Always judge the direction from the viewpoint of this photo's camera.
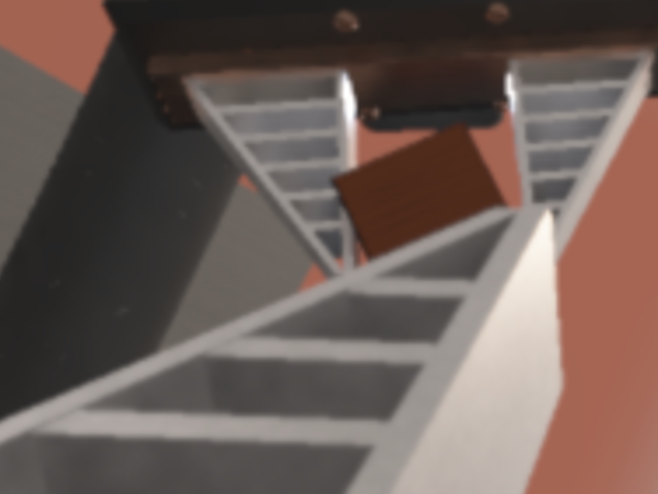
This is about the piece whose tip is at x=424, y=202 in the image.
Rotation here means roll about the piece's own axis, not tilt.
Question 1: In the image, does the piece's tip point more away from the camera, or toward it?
toward

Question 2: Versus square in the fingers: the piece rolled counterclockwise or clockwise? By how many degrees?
18.8° counterclockwise

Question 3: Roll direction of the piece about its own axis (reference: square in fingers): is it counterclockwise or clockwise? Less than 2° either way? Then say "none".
counterclockwise
